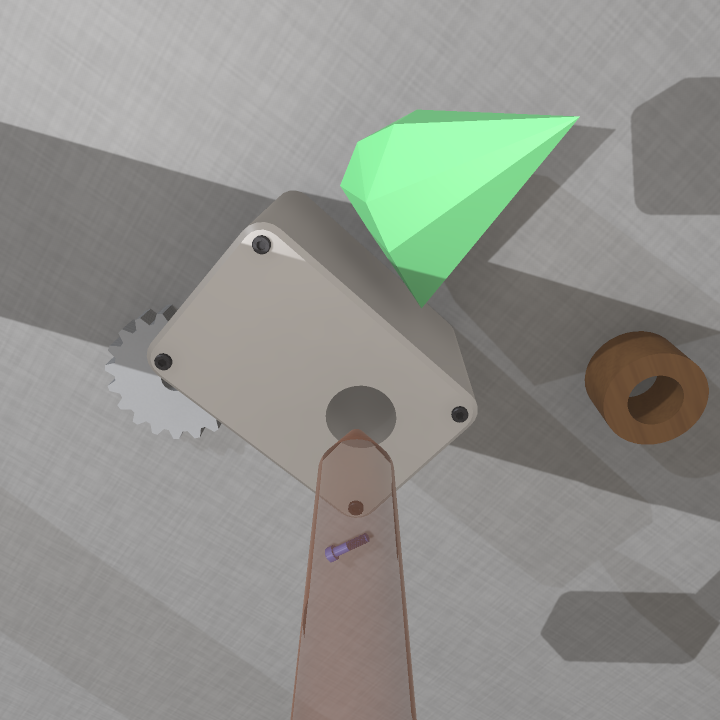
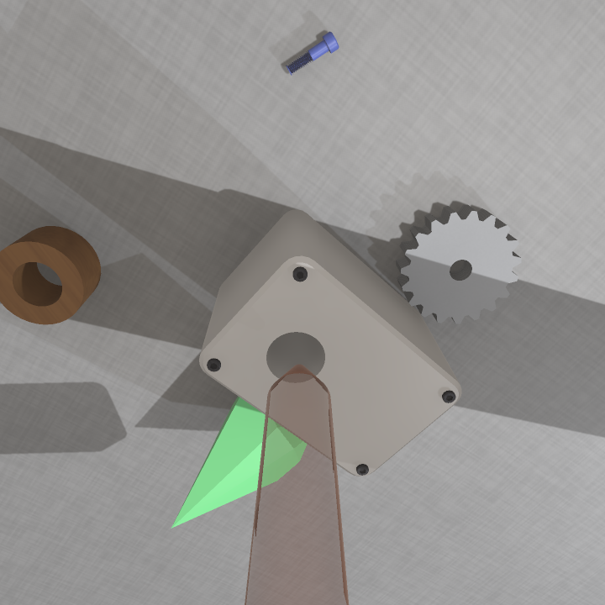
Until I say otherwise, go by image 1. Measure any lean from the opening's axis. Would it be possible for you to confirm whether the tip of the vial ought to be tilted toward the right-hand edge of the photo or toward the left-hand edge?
It ought to be tilted toward the right-hand edge.
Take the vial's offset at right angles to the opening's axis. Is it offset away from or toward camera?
Away
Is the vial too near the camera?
No
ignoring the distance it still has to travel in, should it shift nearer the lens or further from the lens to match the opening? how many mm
nearer the lens, 1 mm
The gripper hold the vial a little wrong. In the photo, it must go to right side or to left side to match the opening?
Right side
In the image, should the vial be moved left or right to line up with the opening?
Right
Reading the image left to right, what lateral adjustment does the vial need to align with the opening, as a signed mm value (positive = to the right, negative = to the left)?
+1 mm
